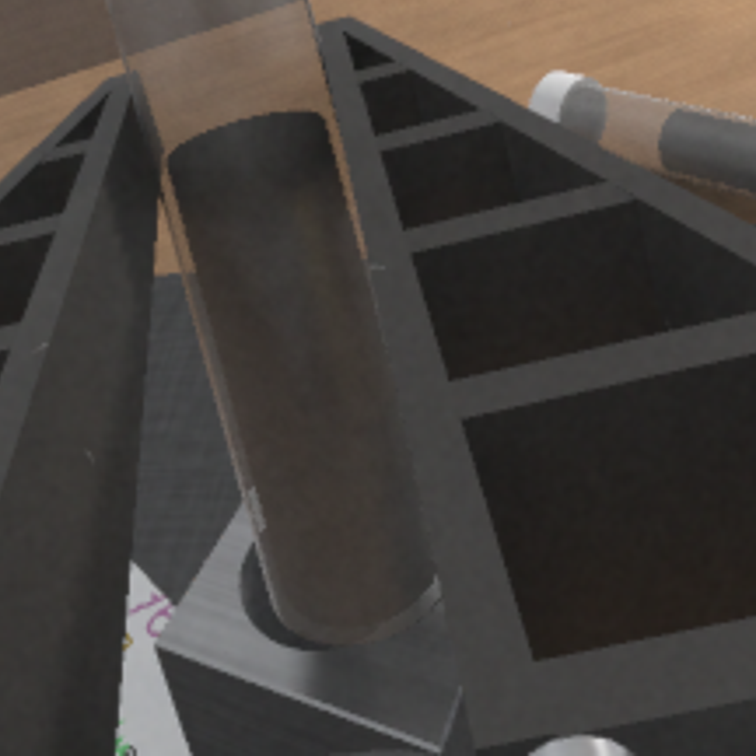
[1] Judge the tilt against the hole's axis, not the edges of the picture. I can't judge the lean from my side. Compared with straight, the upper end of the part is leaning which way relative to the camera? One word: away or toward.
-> away
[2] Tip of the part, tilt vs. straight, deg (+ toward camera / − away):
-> 11°
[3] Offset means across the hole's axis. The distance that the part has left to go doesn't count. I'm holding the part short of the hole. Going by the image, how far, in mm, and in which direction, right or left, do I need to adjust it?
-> 5 mm, left
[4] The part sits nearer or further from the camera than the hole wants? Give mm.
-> Nearer, 12 mm.
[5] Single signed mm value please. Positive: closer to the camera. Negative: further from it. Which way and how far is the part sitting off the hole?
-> 12
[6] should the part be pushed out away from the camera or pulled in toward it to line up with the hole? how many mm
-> pushed out away from the camera, 12 mm
